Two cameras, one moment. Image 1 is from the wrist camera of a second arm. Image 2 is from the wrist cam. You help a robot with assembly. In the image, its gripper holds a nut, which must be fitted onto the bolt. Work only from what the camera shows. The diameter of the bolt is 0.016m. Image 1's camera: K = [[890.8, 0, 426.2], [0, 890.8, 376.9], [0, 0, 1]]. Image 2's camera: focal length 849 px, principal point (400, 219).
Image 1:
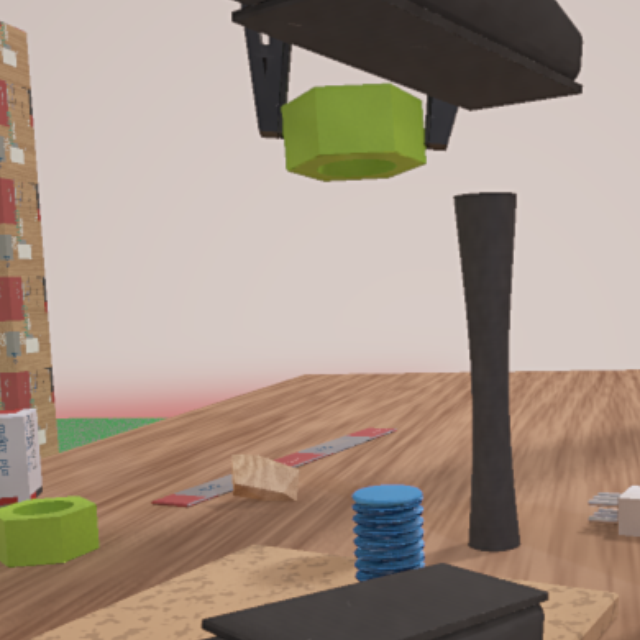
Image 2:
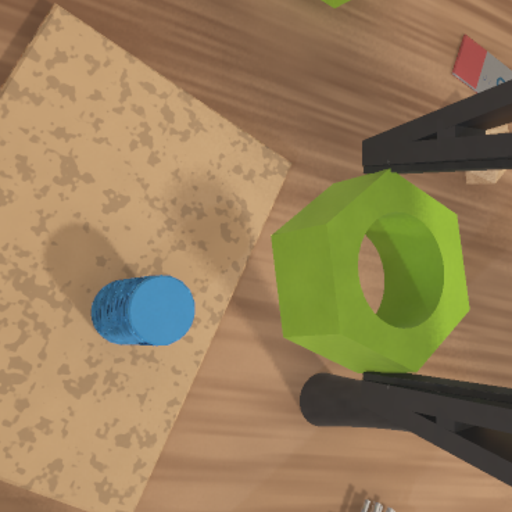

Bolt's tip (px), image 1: (387, 492)
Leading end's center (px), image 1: (356, 168)
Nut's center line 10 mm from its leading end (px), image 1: (353, 120)
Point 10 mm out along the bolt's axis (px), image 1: (385, 446)
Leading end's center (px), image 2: (343, 277)
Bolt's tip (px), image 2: (163, 310)
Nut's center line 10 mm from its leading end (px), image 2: (386, 271)
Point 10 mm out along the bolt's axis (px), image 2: (182, 309)
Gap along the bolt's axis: 69.5 mm
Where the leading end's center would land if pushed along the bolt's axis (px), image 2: (164, 292)
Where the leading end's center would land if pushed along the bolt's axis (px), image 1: (370, 492)
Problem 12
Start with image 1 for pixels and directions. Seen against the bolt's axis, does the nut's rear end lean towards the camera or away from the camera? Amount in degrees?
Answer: Away, 4.6°
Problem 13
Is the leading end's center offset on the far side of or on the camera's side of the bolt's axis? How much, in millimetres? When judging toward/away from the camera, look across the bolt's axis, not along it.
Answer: Far side, 0.7 mm
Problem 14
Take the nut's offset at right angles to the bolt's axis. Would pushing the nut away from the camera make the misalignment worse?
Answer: Yes
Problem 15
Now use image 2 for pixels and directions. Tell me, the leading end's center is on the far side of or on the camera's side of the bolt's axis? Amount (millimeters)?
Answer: Far side, 0.6 mm
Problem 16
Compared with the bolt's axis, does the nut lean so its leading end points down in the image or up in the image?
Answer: Down
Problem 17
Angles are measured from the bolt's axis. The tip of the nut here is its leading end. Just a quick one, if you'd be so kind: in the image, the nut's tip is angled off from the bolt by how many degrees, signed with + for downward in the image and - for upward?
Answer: +1.9°
